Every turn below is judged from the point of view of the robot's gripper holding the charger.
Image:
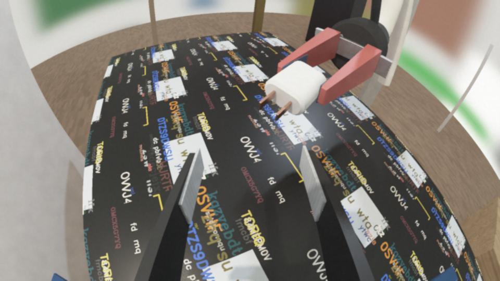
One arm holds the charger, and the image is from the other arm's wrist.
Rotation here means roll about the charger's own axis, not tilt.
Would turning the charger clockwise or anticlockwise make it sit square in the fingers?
clockwise

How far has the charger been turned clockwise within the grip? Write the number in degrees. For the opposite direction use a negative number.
-9
